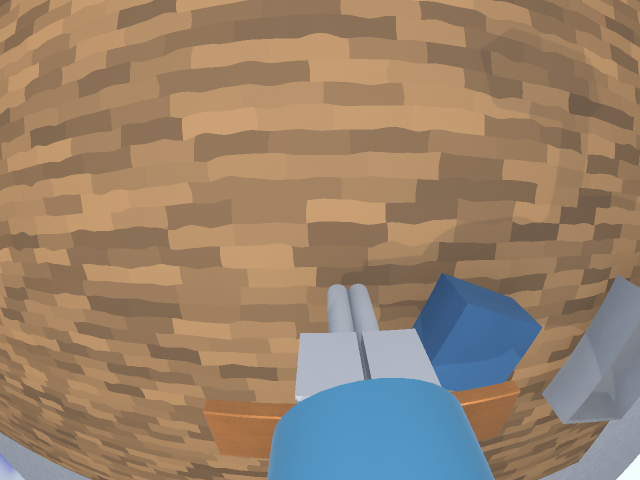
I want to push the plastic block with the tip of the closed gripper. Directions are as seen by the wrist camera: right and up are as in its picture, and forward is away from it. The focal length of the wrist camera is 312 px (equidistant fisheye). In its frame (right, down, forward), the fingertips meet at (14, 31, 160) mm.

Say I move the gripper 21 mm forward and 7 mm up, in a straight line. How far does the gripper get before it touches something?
About 13 mm

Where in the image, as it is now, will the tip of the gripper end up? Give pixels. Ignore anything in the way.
(343, 280)

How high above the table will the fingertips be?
-10 mm

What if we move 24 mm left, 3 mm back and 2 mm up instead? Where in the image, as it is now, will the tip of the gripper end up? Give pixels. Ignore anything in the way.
(300, 295)
